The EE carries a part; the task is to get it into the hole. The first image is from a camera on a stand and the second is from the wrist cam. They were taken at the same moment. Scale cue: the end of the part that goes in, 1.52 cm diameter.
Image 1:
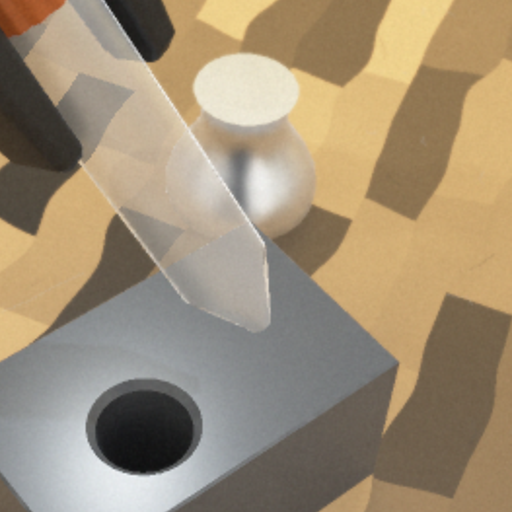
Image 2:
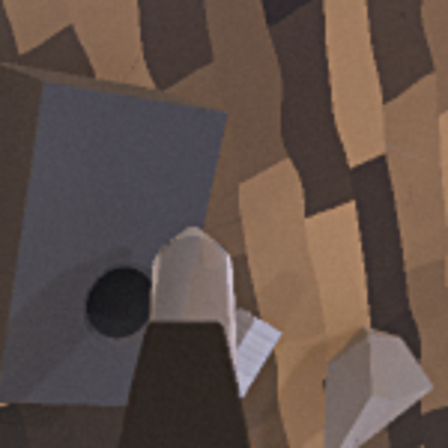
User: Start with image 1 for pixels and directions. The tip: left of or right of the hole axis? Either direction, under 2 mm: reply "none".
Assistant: Right
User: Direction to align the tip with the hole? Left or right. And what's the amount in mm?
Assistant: Left, 18.4 mm
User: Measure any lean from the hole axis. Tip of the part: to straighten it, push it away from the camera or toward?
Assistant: Away
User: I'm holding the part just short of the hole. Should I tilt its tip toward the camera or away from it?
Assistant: Away from the camera.
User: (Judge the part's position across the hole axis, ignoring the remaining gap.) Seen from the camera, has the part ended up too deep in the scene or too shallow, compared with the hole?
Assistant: Too deep
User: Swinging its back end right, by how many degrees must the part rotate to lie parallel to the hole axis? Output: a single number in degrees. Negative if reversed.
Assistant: 28.6
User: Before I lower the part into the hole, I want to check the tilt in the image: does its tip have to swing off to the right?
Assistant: No
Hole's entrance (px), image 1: (144, 425)
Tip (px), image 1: (260, 323)
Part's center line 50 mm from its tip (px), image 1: (99, 96)
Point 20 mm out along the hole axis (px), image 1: (141, 354)
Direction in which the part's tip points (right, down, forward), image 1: [0.43, 0.59, 0.68]
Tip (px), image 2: (192, 234)
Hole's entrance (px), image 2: (123, 305)
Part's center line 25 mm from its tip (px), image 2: (192, 303)
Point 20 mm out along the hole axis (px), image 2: (161, 335)
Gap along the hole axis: 16.5 mm
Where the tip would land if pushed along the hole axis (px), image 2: (158, 215)
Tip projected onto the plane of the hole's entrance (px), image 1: (255, 382)
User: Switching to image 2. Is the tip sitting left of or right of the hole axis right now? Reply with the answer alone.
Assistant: Right
